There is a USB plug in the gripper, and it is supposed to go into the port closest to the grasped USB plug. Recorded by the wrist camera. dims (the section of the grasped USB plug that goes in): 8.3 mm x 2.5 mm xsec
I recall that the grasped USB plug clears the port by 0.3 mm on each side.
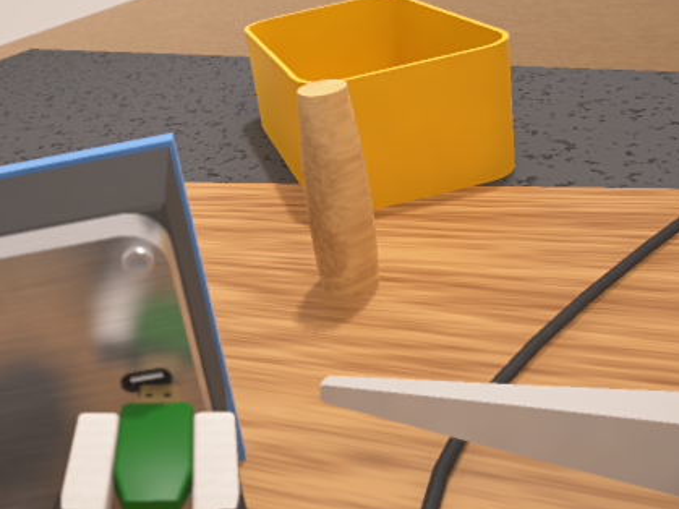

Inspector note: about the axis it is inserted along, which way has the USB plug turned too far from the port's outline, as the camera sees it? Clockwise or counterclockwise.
clockwise
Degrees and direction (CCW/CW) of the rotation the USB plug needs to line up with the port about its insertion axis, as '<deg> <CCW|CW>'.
11 CCW
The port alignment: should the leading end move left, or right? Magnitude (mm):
Left, 2.6 mm
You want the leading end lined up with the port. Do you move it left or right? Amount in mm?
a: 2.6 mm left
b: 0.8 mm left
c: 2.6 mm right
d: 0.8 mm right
a
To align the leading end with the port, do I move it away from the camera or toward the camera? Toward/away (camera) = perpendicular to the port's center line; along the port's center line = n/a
Toward
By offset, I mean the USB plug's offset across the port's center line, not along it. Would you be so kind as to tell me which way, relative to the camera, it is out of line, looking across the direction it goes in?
Away from the camera
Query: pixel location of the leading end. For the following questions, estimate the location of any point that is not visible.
(158, 389)
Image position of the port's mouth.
(146, 380)
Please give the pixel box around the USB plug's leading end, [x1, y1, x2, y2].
[138, 383, 179, 394]
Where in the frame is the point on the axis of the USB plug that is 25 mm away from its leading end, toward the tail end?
(152, 488)
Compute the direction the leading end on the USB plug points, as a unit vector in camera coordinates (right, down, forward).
[-0.02, -0.35, 0.94]
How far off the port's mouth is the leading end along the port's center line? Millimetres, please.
1.3 mm
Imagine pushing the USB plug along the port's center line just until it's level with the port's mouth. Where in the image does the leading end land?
(159, 384)
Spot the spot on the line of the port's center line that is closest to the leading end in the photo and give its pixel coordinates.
(146, 384)
